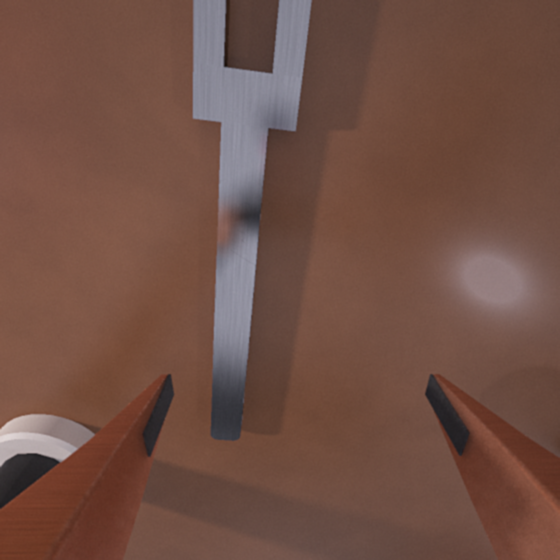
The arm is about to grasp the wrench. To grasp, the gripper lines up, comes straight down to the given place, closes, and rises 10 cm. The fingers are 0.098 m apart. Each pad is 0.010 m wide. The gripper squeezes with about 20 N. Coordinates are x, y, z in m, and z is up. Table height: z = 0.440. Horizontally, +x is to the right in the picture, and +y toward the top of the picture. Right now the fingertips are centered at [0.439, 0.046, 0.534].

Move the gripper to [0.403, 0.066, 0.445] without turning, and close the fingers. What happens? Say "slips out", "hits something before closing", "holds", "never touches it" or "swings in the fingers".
holds

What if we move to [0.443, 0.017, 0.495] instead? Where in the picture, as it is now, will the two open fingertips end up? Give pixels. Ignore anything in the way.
[210, 374] and [393, 374]

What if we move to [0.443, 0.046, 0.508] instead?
[198, 343] and [412, 343]

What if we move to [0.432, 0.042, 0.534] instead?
[157, 392] and [408, 392]
